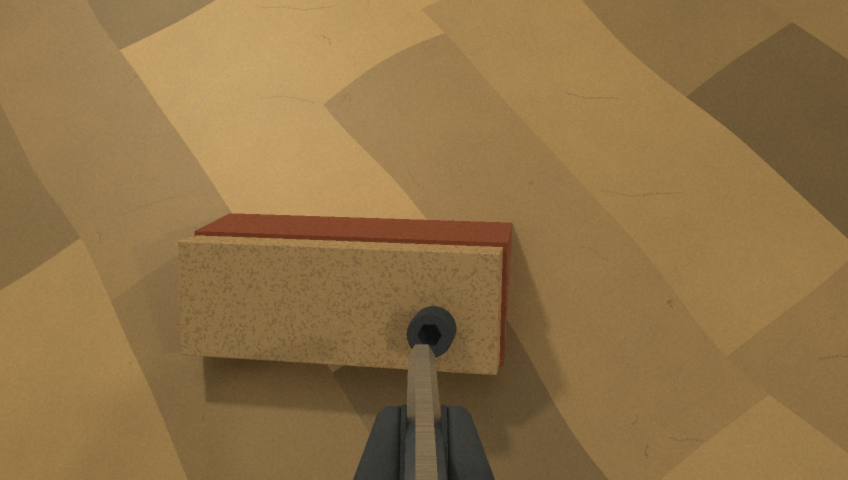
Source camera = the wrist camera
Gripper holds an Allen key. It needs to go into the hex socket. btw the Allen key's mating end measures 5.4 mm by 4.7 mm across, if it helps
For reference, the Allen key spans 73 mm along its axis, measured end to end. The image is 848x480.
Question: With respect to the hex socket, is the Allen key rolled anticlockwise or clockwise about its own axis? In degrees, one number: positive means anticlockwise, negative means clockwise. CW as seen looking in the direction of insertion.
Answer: 0
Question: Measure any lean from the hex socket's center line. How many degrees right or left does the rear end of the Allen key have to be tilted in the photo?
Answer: 10° left.
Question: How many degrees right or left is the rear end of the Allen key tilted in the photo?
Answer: 10° right.
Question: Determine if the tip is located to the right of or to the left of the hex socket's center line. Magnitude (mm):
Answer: Right, 1.9 mm
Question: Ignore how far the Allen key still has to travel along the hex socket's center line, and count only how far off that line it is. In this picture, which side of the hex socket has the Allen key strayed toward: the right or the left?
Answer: It has strayed toward the right.
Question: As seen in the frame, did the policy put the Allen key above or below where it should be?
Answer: Above
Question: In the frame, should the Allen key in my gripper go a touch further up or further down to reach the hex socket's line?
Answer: down
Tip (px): (421, 355)
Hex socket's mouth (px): (429, 335)
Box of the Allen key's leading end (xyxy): [409, 343, 434, 366]
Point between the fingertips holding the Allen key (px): (424, 412)
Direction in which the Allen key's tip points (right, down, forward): [-0.01, -0.12, 0.99]
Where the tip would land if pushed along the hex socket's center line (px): (437, 329)
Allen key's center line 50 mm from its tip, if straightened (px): (363, 450)
